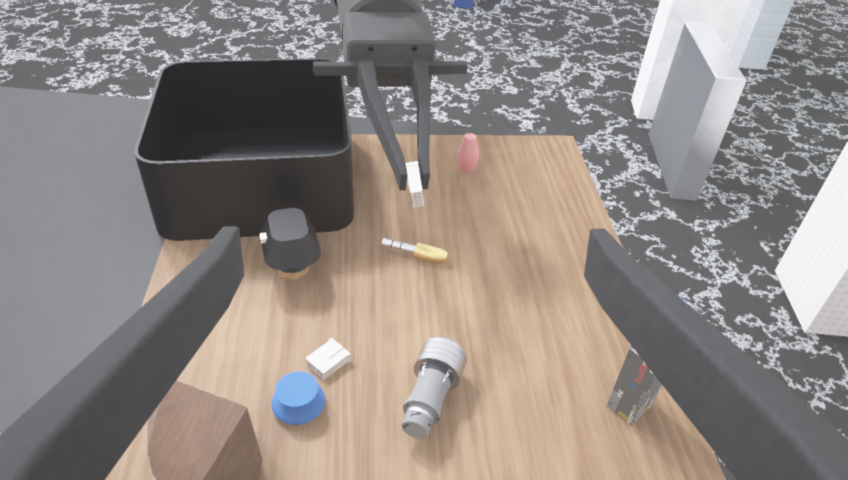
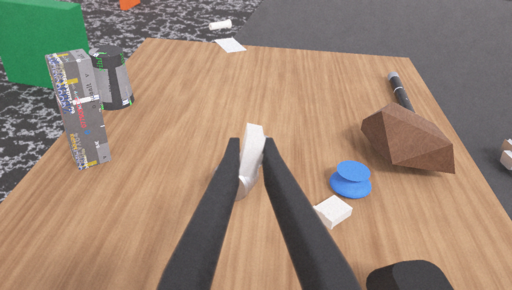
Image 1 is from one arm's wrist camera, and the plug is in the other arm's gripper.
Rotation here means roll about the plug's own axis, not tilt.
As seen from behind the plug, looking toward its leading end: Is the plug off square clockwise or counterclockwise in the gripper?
Clockwise
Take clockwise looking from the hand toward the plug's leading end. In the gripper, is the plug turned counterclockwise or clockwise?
Clockwise
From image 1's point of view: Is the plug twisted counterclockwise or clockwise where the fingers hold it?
Counterclockwise
